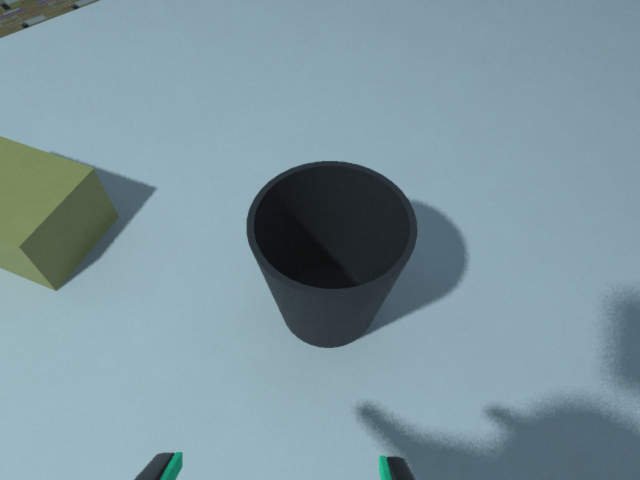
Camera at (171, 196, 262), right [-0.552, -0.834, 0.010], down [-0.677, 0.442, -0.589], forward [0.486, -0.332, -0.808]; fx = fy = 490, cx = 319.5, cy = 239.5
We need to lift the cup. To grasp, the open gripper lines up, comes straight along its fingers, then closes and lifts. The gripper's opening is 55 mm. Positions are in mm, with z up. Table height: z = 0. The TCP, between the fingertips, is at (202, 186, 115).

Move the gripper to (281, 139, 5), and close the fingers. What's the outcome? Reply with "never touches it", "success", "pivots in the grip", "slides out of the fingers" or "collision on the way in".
collision on the way in

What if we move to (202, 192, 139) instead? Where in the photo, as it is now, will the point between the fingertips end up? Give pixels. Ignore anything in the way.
(254, 451)

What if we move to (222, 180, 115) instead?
(265, 387)
